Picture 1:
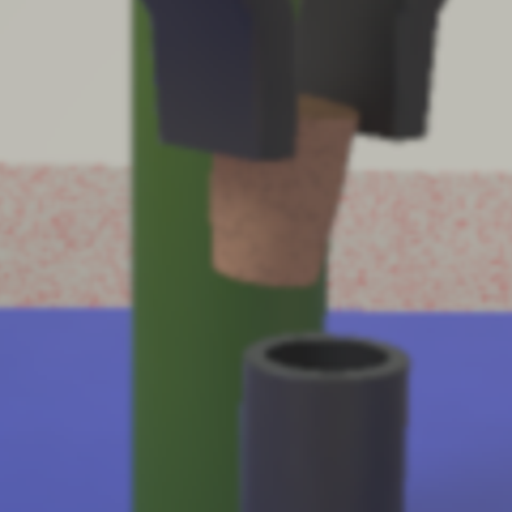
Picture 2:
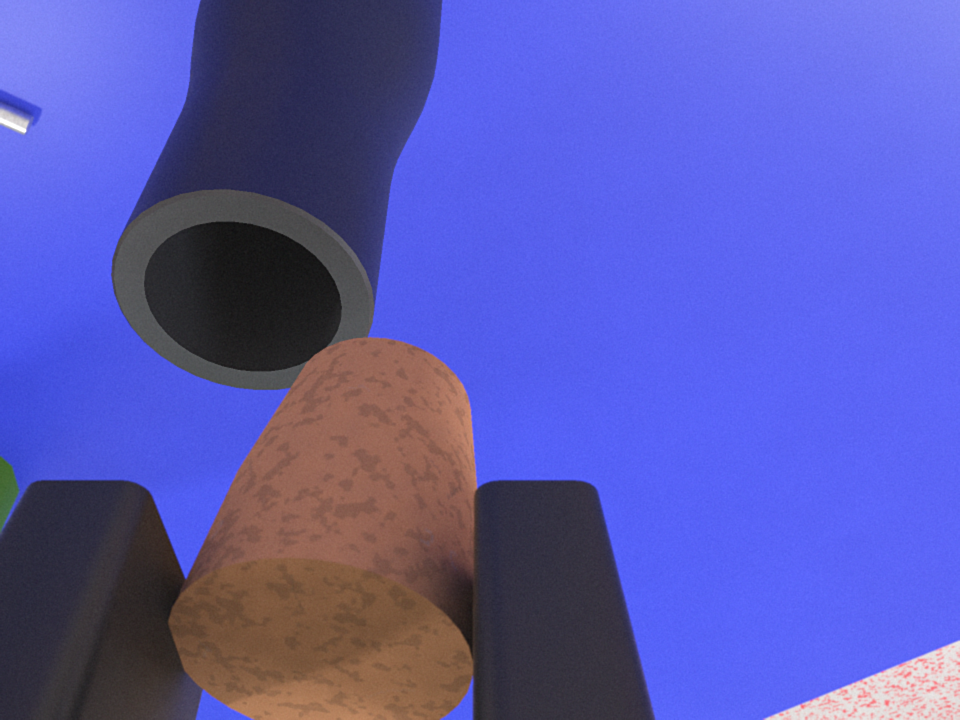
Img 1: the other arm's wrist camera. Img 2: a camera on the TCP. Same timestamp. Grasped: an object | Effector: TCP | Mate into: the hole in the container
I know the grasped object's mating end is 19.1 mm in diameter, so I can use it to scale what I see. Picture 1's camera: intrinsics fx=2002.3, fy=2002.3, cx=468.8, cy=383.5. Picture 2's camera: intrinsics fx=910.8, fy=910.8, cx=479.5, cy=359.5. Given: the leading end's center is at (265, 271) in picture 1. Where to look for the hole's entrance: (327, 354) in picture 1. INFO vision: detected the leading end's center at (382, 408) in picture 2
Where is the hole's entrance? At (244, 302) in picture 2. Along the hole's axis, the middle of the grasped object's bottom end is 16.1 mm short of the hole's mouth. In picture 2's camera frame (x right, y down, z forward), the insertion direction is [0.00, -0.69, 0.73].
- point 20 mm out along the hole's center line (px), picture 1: (330, 229)
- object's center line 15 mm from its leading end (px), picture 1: (279, 172)
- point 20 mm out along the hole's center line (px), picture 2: (200, 451)
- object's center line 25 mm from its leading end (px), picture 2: (321, 655)
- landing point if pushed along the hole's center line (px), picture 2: (395, 292)
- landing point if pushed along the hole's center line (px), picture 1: (263, 375)
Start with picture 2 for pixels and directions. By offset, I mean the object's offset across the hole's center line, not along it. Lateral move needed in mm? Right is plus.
-14.5 mm
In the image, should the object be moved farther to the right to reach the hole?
No
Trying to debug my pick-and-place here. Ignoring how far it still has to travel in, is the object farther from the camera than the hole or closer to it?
Closer
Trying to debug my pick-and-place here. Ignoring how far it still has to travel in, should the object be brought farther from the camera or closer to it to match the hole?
Farther
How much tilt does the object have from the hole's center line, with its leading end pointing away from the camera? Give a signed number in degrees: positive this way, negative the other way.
3.9
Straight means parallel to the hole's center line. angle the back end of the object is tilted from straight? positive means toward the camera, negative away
+3.9°
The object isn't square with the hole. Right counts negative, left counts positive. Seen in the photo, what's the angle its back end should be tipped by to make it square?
-5.8°
